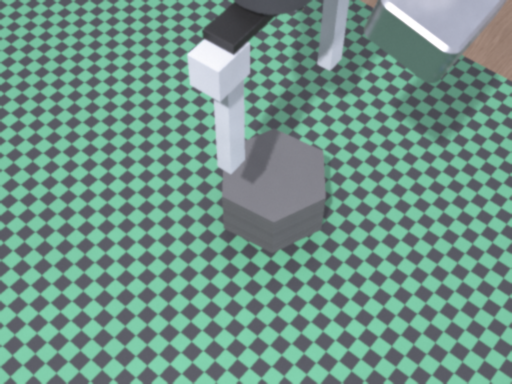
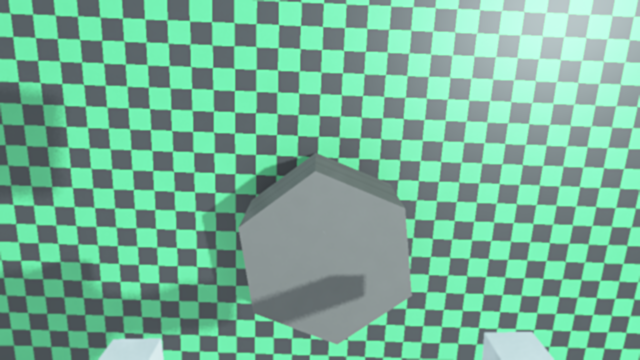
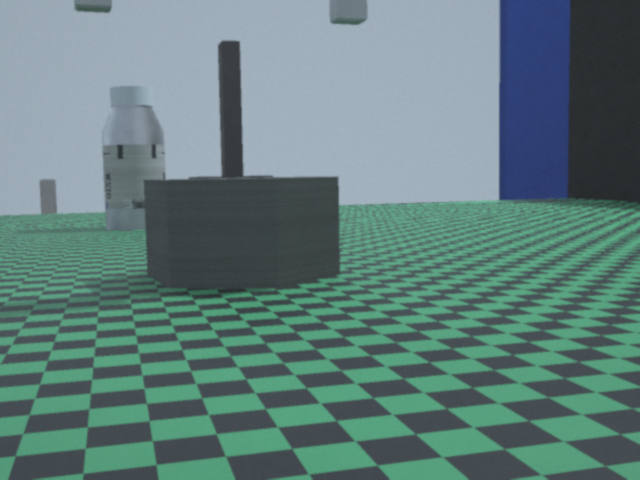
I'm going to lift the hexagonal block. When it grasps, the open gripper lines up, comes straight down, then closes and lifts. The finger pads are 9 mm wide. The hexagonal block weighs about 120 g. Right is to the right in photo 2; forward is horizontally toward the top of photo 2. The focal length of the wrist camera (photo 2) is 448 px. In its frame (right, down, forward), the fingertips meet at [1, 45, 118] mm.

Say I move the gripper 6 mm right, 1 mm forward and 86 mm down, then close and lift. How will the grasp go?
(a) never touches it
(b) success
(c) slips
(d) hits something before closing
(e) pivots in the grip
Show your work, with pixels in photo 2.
Open fingertips: [241, 231] and [427, 228]
Their height above the table: 11 mm
Way in: clear.
The fingers overlap it by 26 mm from their tips.
Width at the pads: 65 mm
Once gripped, the pads press on it about 5° from head-on.
Weight: about 120 g
Center of mass: [326, 244], 4 mm horizontally from the middle of where it's gripped
The pads can hold that.
Answer: b
